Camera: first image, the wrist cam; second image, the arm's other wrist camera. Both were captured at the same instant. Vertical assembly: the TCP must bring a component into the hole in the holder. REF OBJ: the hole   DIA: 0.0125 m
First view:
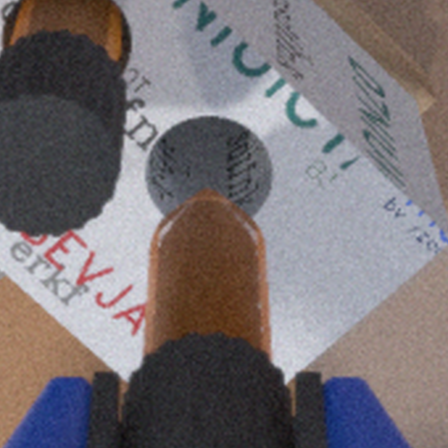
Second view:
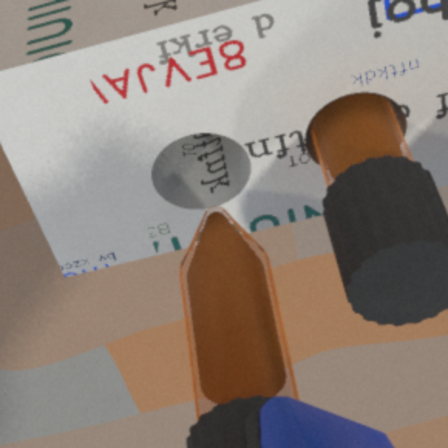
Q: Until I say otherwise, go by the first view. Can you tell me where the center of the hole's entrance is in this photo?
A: (209, 174)

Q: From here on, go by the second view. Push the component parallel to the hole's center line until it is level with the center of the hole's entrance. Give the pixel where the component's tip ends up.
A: (208, 174)

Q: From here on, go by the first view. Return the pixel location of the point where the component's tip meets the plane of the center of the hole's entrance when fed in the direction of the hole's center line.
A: (208, 164)

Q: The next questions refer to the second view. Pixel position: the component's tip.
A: (215, 213)

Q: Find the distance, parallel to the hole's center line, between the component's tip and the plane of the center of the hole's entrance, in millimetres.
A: 7.2 mm

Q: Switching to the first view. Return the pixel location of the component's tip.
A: (207, 201)

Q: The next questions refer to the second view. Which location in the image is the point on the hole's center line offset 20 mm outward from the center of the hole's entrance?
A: (220, 290)

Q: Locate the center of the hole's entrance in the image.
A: (201, 172)

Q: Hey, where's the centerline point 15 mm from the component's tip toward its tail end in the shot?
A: (231, 307)

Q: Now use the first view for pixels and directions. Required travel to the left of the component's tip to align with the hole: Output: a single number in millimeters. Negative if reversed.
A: -0.1

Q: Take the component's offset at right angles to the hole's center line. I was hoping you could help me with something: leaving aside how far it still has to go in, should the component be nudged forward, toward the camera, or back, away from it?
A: back

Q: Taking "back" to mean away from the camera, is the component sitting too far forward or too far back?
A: too far forward

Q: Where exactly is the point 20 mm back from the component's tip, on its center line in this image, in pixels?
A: (207, 320)

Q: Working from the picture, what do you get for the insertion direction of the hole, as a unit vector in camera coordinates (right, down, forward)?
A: [0.00, -0.24, 0.97]

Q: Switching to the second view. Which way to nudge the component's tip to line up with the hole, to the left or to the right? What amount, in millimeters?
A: 0.9 mm left

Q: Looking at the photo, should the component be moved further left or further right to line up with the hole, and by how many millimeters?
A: Further left, 0.9 mm

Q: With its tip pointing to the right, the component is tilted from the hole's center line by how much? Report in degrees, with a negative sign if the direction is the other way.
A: 0
